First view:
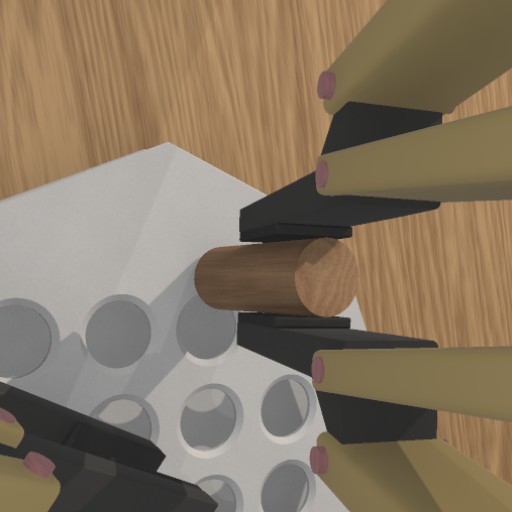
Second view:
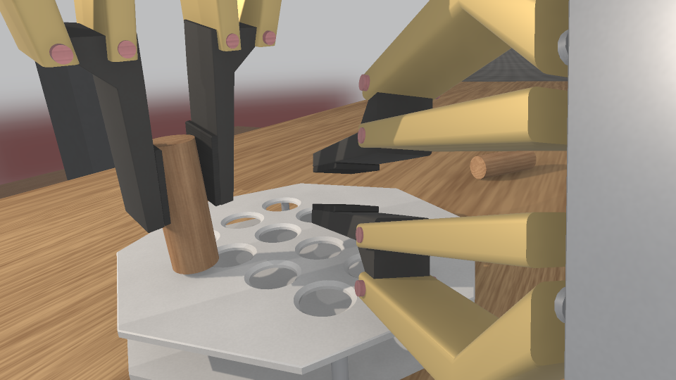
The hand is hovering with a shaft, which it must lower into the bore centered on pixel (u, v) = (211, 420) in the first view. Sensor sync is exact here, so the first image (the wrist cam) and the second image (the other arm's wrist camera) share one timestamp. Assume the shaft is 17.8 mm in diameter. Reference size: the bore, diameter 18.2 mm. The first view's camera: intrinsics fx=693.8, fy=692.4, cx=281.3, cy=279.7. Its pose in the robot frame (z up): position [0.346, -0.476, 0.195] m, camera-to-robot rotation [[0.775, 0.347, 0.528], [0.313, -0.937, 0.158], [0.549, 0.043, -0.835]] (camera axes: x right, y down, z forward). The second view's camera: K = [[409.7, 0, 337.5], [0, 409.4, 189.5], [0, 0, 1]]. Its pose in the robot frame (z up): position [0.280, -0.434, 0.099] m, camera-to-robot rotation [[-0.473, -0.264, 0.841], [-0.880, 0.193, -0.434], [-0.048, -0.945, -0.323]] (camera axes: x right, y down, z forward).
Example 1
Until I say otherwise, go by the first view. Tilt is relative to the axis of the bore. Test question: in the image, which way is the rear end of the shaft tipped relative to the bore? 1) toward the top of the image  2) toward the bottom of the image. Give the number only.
1
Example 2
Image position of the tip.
x=222, y=278
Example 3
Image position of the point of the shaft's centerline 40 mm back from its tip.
x=303, y=277
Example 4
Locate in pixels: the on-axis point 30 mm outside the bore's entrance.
x=266, y=446
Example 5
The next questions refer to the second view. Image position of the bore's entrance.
x=278, y=232
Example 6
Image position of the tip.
x=196, y=262
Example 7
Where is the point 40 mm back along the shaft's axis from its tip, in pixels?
x=174, y=166
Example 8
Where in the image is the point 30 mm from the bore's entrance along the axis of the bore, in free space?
x=271, y=170
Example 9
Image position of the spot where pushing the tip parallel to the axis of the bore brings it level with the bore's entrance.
x=197, y=266
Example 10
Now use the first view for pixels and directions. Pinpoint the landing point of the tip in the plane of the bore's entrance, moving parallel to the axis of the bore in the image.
x=218, y=277
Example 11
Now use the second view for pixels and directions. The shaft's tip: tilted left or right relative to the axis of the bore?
Right
